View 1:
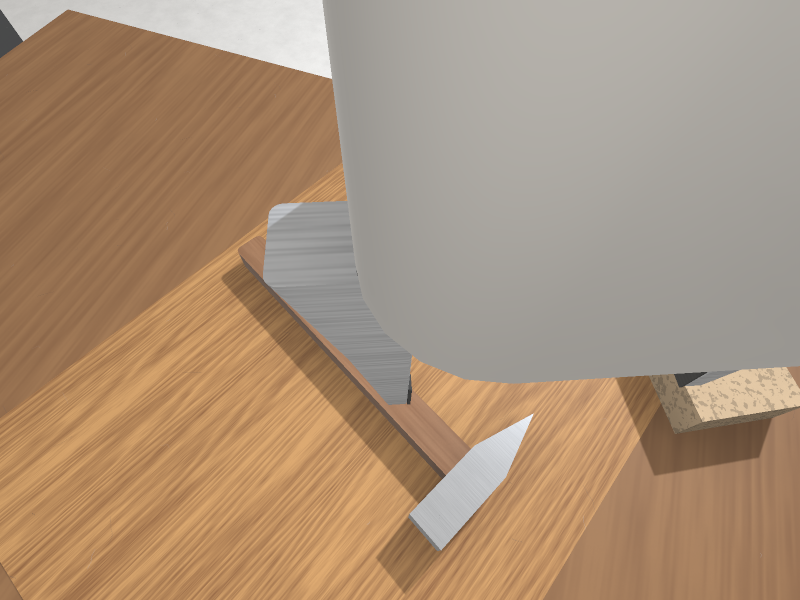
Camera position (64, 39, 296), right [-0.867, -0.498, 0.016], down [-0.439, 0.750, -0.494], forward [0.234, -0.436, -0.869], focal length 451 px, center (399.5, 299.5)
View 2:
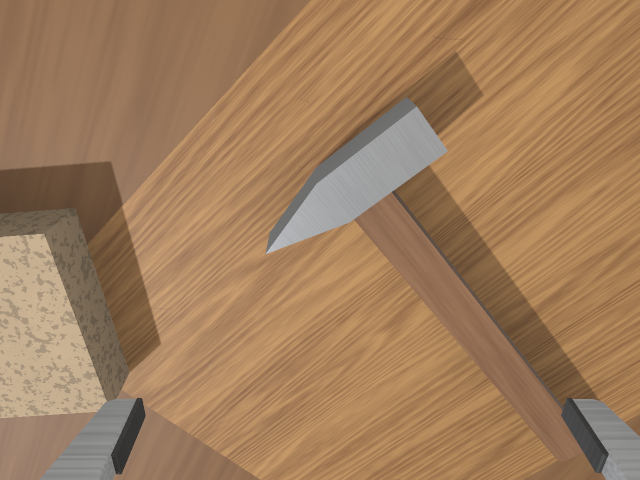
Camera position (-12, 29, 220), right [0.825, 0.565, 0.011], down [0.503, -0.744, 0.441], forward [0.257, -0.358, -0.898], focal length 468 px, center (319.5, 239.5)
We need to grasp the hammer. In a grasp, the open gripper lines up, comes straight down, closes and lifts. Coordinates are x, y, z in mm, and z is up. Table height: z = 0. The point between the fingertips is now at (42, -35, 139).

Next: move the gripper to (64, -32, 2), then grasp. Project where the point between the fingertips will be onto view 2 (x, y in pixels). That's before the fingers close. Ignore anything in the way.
(371, 215)

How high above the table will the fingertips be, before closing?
2 mm

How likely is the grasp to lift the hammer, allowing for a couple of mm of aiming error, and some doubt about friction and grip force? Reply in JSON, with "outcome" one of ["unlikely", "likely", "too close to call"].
{"outcome": "too close to call"}

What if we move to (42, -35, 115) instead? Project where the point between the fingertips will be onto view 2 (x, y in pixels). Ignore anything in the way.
(348, 341)

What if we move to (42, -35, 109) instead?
(347, 329)

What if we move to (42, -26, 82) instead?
(356, 261)

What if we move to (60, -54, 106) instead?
(356, 386)
